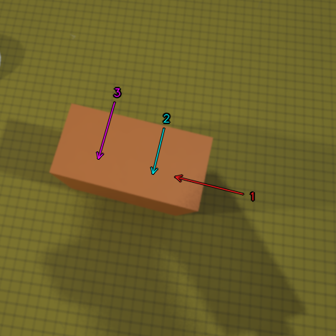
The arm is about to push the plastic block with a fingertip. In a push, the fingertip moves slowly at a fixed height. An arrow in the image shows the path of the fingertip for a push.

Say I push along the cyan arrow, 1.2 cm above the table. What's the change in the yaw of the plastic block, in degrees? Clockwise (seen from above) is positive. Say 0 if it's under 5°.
23

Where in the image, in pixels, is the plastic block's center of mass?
[130, 167]

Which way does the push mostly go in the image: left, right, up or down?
down

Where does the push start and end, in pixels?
From [164, 128] to [152, 173]
